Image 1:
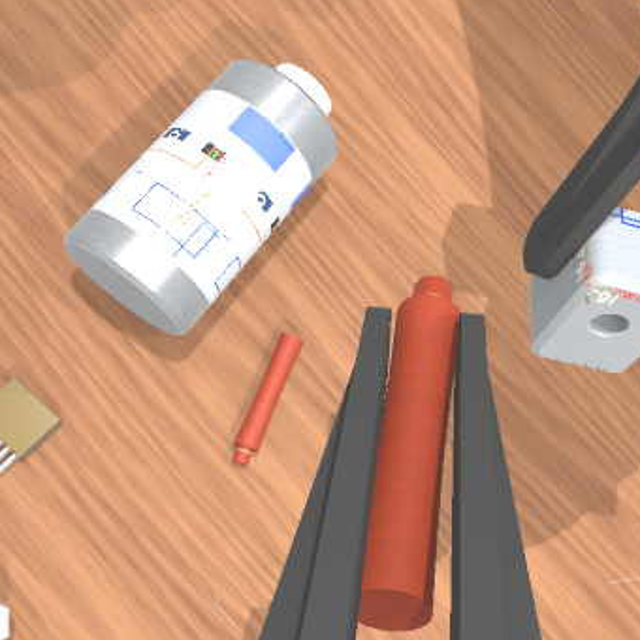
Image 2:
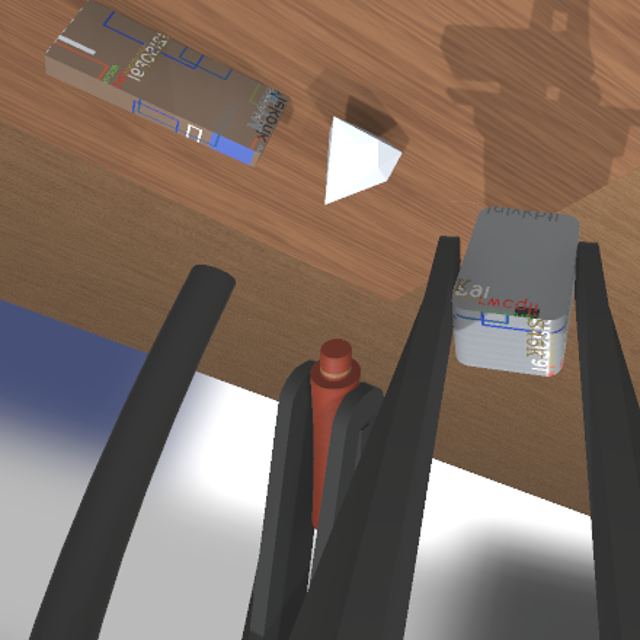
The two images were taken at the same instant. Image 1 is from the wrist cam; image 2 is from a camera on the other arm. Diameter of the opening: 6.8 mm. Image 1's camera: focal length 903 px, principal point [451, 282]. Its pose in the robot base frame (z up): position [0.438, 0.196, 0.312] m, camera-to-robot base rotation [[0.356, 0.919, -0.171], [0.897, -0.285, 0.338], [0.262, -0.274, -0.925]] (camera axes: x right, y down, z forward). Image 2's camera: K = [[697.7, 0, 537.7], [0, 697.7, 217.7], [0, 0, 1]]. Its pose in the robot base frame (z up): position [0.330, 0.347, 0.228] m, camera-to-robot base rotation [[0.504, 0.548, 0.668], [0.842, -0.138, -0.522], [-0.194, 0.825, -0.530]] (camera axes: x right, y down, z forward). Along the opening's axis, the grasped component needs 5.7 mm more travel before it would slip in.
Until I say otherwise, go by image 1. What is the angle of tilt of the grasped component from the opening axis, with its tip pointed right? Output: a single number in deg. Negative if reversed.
2
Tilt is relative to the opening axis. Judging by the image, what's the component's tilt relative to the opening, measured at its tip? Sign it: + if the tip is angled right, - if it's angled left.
2°
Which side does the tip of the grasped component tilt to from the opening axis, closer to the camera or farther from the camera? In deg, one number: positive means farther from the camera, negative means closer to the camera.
12
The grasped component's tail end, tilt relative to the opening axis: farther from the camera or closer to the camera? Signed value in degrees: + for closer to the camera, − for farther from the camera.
12
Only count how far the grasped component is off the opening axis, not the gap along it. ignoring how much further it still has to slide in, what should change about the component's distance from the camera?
make it farther
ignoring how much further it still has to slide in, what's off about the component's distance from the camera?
it's too close
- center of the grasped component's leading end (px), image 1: [433, 289]
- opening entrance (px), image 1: [608, 325]
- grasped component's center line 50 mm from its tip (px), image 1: [390, 598]
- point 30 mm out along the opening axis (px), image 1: [620, 493]
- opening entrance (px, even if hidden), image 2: [511, 325]
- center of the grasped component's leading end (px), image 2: [336, 348]
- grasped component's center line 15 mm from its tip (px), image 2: [335, 403]
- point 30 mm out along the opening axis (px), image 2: [511, 415]
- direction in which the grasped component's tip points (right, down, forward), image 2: [0.16, -0.85, -0.50]
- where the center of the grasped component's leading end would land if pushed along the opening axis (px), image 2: [331, 329]
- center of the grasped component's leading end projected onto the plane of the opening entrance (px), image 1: [435, 258]
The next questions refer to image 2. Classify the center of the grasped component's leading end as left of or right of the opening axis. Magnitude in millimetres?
left, 34 mm
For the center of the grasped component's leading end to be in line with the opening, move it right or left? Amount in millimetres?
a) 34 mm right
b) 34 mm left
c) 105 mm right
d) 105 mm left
a
